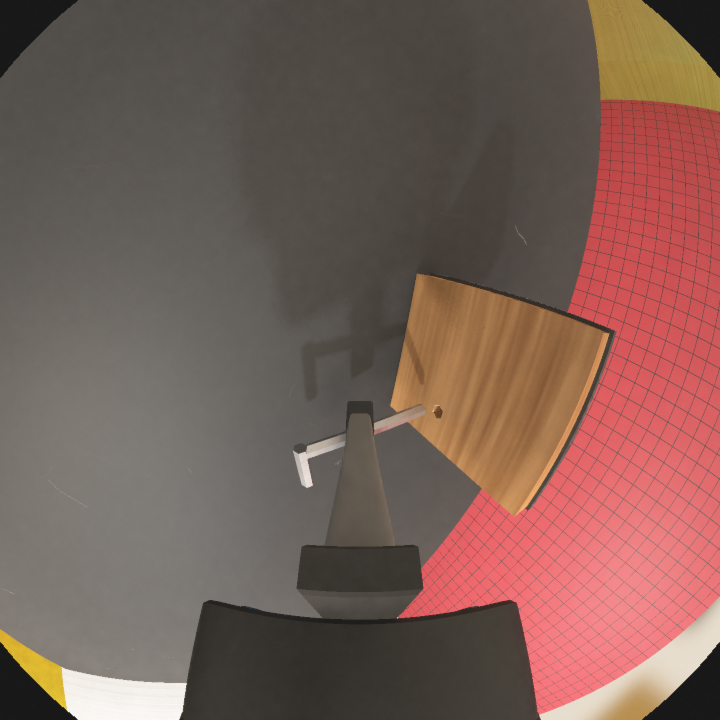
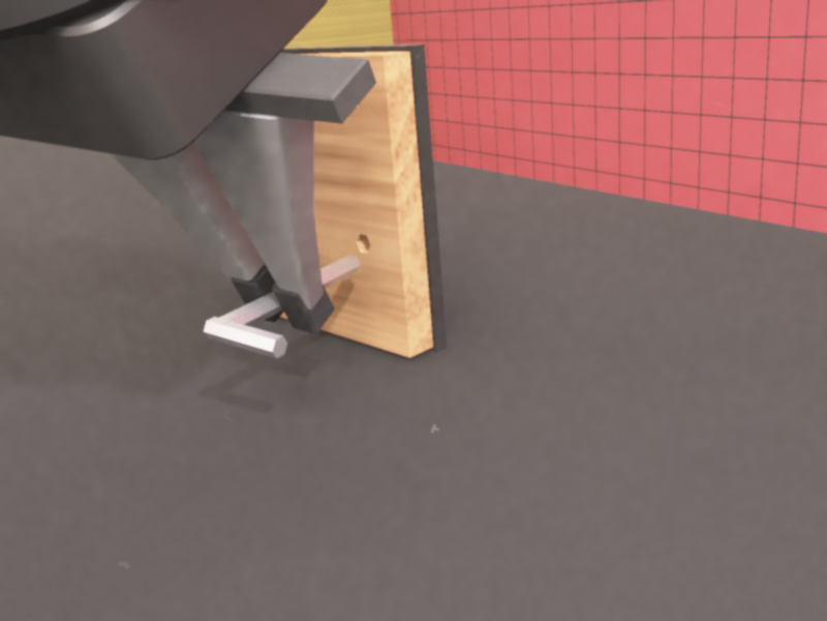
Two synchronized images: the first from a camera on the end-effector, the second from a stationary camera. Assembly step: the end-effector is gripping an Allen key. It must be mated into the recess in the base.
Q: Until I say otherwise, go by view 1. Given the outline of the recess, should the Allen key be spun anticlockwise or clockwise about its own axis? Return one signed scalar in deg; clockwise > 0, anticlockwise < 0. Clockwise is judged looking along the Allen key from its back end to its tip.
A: -4.9

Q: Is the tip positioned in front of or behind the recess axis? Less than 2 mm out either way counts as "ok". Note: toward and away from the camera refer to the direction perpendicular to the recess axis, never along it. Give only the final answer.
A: Behind

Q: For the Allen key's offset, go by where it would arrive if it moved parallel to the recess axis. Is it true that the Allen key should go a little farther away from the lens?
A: No

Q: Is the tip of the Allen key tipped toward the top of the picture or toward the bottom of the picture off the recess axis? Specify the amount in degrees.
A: 8.8 deg up

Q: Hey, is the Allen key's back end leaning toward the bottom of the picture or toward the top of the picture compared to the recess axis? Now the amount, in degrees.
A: 8.8 deg down

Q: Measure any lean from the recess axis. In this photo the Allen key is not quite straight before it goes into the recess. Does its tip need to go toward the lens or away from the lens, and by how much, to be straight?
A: Away from the lens, 8.1°

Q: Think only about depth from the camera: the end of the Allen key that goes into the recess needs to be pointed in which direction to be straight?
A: Away from the camera
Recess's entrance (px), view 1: (437,411)
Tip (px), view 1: (422,408)
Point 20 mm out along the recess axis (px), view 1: (401,420)
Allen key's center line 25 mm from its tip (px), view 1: (372,428)
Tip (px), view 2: (353,263)
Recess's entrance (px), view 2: (363,243)
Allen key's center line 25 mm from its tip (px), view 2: (298,290)
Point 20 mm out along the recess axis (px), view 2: (310,260)
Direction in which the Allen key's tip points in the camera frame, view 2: [0.54, -0.34, 0.77]
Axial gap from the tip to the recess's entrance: 4.7 mm
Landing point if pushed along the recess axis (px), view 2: (365,259)
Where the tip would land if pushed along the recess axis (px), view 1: (430,407)

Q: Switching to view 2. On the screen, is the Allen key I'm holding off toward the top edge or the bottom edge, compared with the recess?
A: bottom
